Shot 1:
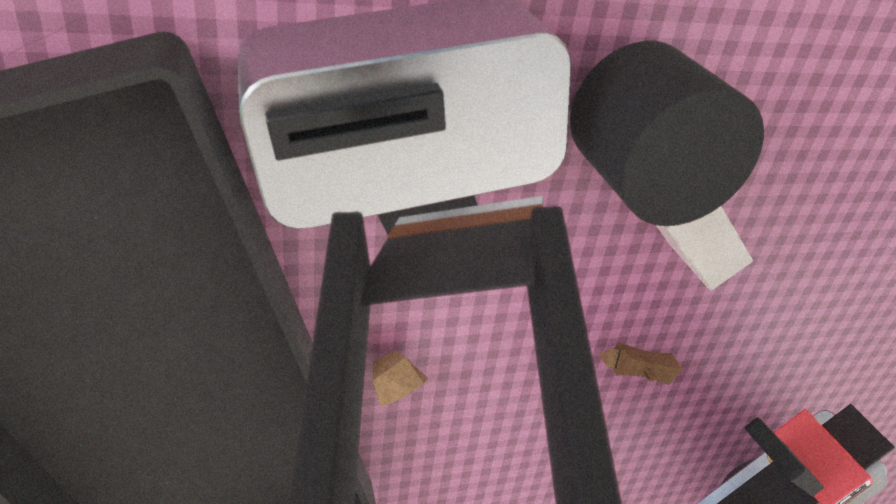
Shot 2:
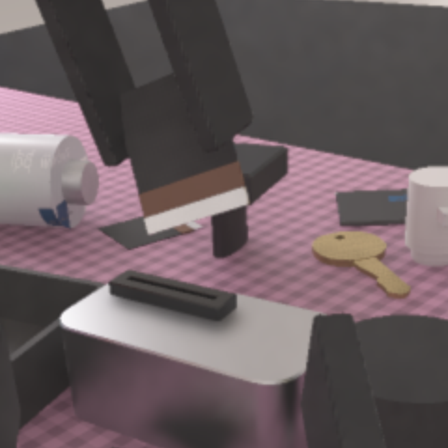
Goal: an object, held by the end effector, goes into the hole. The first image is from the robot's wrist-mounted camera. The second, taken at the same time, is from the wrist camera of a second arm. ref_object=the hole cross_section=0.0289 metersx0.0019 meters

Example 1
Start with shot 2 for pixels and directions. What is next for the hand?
Swing the object's rear end 10° right and 25° closer to the camera, pivoting on its leading end. Turn it 8° clockwise, as seen from its rear end. Shift the object 8.0 mm left and 16.2 mm farther from the camera. Then guide it straight in.
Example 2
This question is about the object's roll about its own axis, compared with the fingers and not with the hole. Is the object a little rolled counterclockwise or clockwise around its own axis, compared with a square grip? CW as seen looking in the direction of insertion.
counterclockwise
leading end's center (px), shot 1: (469, 209)
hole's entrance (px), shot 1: (360, 126)
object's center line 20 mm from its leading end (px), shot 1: (453, 253)
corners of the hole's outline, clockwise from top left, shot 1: (288, 134), (427, 109), (428, 118), (290, 142)
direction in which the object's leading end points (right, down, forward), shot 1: [0.15, -0.41, 0.90]
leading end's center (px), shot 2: (197, 219)
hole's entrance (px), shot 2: (170, 287)
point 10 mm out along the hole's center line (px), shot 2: (167, 253)
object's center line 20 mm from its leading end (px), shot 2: (176, 137)
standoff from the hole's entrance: 25.0 mm
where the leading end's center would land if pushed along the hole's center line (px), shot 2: (203, 312)
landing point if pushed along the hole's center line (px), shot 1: (437, 148)
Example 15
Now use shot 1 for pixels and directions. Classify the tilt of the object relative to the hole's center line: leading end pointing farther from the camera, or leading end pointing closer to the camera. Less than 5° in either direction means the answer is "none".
farther
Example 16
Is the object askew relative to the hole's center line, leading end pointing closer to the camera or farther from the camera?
farther
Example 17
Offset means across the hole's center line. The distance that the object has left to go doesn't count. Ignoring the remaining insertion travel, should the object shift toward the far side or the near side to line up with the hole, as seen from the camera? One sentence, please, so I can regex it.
It should shift toward the near side.
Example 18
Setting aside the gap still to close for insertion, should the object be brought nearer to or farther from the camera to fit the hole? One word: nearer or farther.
nearer
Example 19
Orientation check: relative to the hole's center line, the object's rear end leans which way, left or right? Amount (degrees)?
18° left
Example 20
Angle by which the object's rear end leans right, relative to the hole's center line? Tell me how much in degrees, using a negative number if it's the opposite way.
-18
